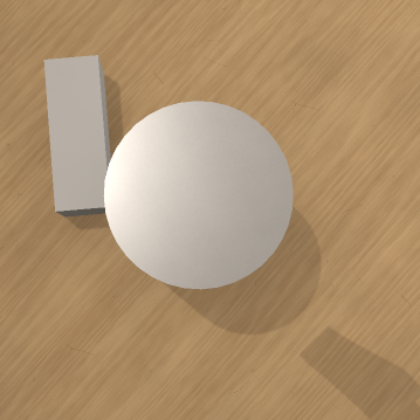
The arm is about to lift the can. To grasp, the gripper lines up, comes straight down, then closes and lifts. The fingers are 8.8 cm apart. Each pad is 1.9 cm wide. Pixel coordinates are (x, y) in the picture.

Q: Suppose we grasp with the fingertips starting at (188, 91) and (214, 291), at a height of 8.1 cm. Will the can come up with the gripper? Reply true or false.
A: true
